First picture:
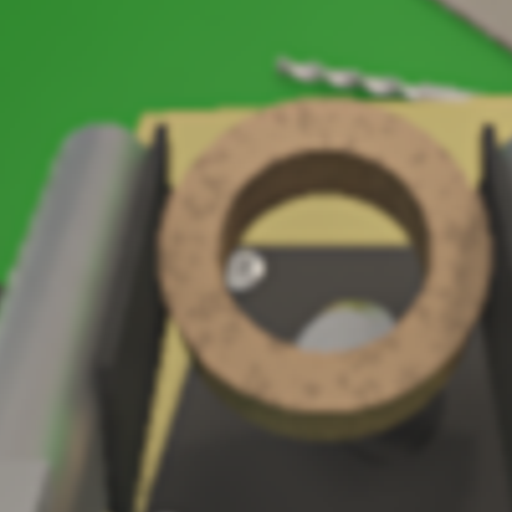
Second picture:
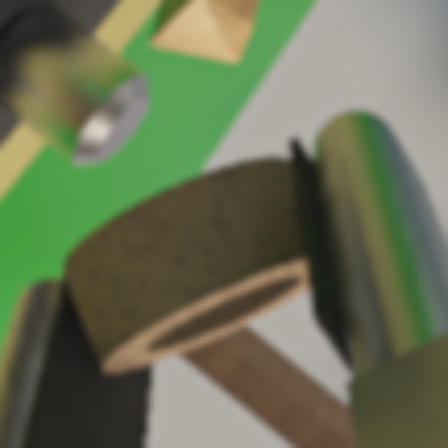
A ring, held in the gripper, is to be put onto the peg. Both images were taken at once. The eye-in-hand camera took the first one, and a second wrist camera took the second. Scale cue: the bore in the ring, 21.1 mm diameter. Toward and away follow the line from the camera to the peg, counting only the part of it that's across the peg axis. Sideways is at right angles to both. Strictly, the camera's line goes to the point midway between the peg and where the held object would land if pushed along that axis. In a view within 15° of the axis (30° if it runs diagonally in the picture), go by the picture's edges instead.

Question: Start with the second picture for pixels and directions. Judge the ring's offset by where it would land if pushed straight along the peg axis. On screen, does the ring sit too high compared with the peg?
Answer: No
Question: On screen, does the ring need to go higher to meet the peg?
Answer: Yes
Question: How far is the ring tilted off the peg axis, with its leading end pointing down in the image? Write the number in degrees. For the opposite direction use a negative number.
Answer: -26
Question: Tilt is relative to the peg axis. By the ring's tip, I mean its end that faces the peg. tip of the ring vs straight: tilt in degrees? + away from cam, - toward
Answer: +7°
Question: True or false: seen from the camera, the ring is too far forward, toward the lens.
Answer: False
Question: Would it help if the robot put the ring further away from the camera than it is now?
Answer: No
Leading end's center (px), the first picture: (325,288)
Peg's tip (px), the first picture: (336,350)
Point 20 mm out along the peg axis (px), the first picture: (257,268)
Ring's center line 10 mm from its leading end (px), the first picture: (325,257)
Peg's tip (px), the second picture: (123,129)
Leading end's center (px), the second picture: (181,218)
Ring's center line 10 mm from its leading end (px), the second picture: (214,290)
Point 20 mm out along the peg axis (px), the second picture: (248,227)
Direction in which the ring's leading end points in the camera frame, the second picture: [-0.42, -0.87, 0.25]
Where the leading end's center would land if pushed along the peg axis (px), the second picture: (104,157)
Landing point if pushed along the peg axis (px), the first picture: (371,340)
